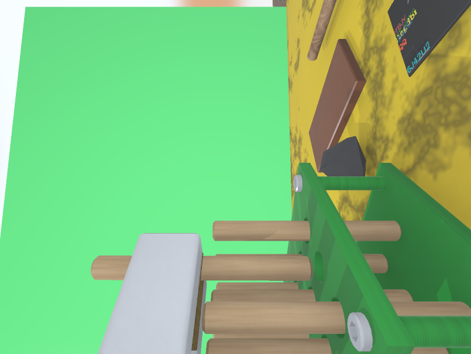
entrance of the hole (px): [319, 266]
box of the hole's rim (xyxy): [314, 250, 324, 282]
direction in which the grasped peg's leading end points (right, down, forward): [1.00, 0.00, 0.00]
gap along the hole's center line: 2.4 mm
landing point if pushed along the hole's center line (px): [318, 268]
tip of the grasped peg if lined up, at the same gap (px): [310, 266]
